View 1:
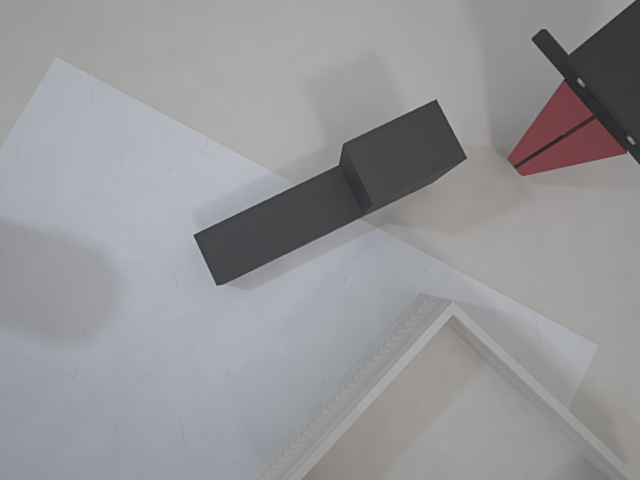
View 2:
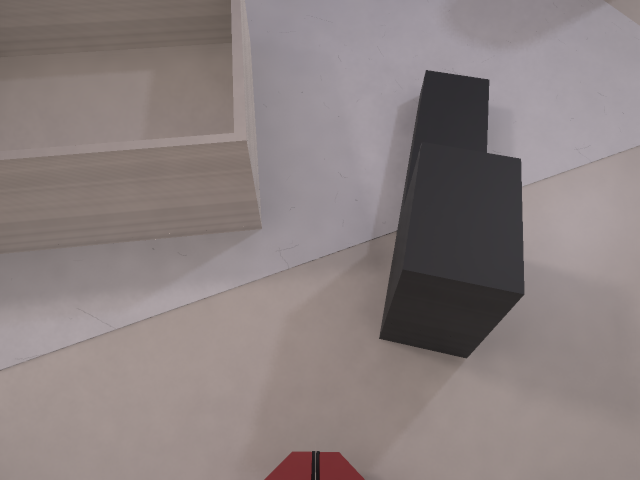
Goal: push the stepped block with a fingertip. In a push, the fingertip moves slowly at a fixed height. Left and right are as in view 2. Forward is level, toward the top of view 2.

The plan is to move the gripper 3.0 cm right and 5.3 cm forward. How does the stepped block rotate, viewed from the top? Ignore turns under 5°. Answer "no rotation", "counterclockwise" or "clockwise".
no rotation

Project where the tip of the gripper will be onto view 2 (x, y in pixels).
(399, 299)

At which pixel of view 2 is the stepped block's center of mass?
(446, 209)
